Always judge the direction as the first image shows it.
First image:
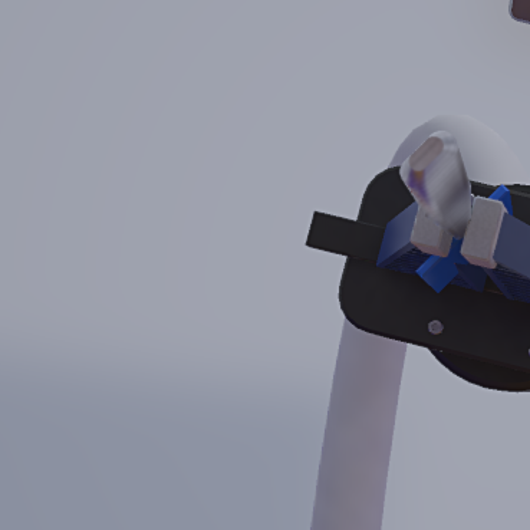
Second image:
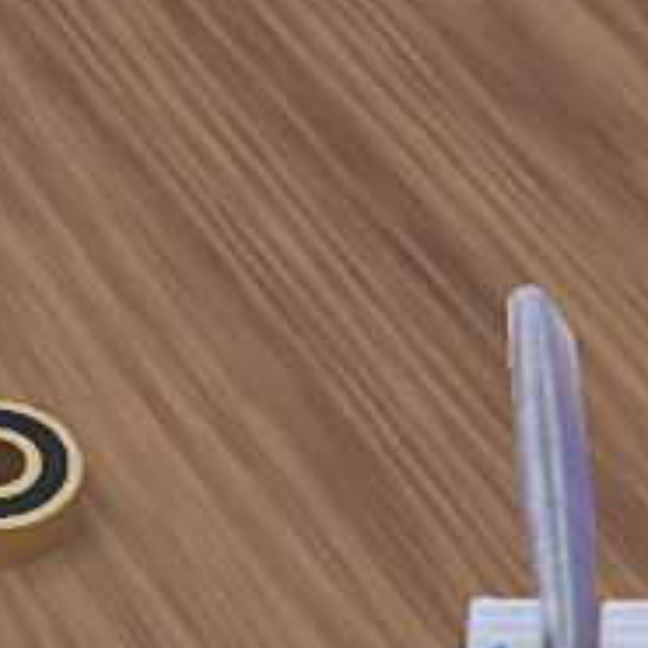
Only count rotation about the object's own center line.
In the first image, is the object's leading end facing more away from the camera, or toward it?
toward
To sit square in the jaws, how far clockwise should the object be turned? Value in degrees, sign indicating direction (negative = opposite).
-30
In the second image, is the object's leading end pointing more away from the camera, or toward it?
away
